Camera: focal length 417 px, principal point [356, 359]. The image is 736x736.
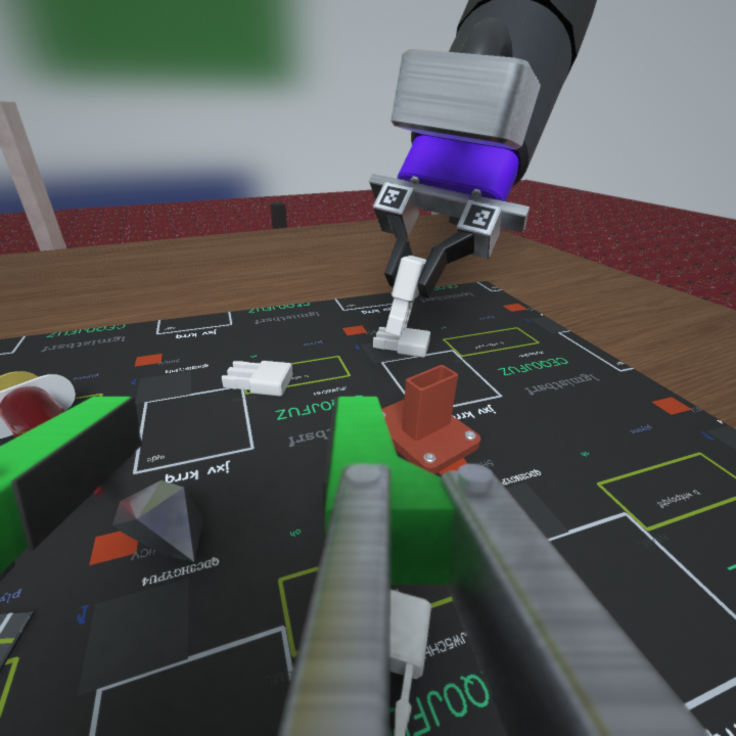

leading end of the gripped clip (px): [396, 329]
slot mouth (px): [432, 377]
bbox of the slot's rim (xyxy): [408, 366, 455, 388]
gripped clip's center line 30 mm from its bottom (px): [410, 275]
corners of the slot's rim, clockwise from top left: [408, 380], [442, 366], [455, 374], [421, 388]
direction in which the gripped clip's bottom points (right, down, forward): [-0.23, 0.92, 0.33]
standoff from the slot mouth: 12.7 mm
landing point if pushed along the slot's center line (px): [394, 349]
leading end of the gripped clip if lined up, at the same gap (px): [434, 355]
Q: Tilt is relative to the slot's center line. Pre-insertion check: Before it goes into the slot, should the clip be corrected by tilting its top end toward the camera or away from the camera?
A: Its top end should be tilted 13° toward the camera.
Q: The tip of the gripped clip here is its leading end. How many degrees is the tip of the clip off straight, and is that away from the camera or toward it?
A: 13°, toward the camera
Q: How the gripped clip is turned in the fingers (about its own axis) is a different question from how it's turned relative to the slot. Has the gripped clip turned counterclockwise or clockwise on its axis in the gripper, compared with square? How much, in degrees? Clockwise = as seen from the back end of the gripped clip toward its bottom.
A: counterclockwise, 10°
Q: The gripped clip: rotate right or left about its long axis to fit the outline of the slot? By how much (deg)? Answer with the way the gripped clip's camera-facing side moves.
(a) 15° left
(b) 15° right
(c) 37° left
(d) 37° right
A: c
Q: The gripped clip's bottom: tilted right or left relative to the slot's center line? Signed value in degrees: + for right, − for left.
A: -11
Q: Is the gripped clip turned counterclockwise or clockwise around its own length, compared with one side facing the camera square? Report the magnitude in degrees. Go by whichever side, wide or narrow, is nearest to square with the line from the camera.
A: clockwise, 8°
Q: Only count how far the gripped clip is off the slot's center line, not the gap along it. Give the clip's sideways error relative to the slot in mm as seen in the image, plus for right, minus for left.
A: -21.0 mm
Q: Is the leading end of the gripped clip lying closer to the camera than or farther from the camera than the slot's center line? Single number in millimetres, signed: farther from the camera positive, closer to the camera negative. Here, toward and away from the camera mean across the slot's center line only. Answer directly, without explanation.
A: 24.3
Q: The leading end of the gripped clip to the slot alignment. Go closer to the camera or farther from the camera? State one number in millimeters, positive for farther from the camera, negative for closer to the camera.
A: -24.3
